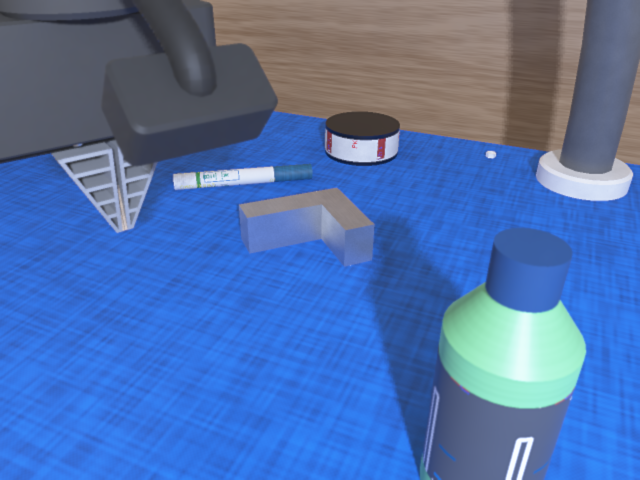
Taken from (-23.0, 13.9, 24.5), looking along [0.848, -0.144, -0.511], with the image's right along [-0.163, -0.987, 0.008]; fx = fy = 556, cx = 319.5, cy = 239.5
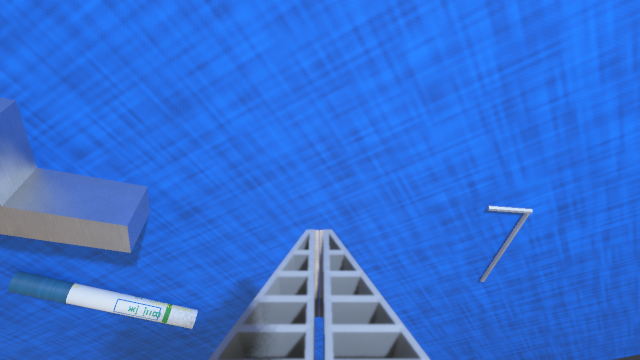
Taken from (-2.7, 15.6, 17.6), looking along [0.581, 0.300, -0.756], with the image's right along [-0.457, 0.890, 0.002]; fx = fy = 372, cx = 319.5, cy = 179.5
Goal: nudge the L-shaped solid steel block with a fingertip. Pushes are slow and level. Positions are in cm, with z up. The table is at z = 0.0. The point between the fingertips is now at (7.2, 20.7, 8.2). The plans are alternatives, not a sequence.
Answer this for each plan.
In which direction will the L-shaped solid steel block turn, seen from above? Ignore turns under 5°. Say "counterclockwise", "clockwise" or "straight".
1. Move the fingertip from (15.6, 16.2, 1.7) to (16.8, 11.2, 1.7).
straight
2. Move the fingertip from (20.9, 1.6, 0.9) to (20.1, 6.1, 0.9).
counterclockwise
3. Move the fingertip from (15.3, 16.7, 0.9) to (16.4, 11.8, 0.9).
straight
